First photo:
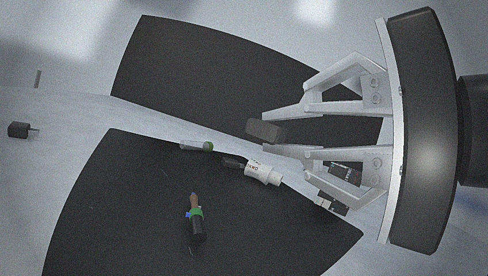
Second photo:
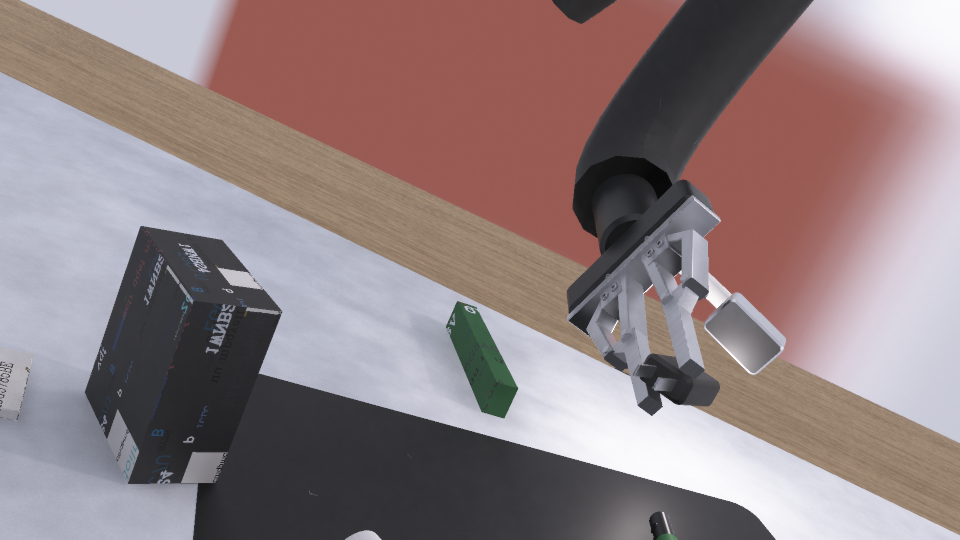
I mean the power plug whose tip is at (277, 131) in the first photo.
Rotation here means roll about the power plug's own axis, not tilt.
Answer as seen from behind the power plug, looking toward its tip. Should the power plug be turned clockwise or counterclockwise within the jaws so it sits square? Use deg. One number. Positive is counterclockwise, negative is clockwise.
20
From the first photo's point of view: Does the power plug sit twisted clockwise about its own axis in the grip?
yes
